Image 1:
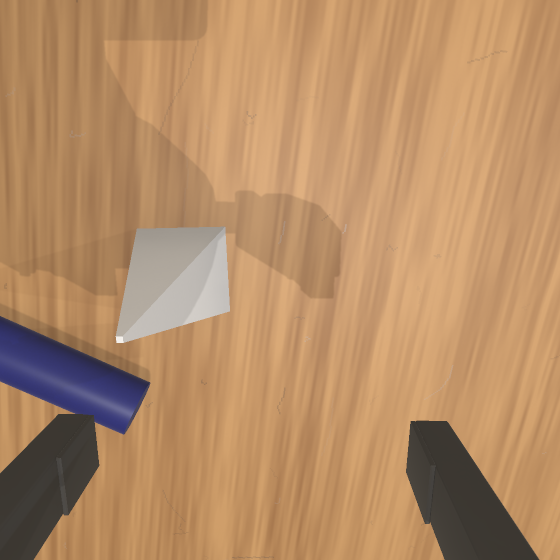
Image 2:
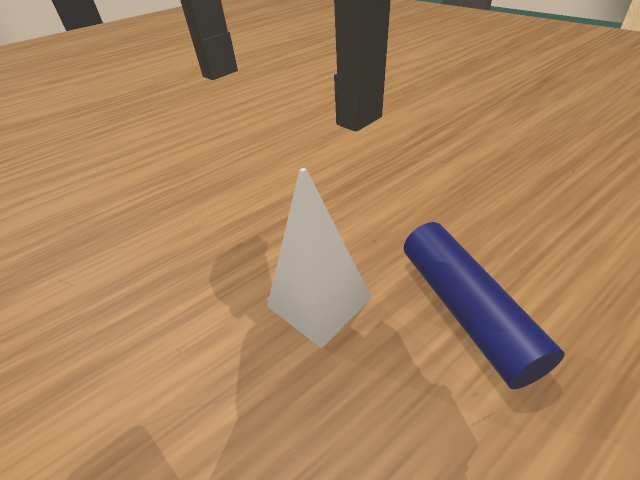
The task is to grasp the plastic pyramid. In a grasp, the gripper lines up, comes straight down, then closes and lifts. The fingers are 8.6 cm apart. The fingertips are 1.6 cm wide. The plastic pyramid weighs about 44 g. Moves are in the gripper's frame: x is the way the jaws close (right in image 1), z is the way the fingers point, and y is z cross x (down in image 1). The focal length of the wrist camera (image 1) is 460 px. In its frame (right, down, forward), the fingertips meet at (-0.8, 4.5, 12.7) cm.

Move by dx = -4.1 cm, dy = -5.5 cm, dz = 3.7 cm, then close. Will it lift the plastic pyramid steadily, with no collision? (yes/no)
no

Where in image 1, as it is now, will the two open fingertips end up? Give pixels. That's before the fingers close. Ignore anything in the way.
(2, 223) and (264, 225)

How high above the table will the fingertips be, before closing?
6.0 cm

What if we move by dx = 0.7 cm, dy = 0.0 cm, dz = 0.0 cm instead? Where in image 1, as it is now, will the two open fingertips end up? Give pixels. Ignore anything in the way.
(123, 440) and (434, 447)

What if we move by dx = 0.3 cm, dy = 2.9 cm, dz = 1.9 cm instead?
(138, 482) and (397, 487)
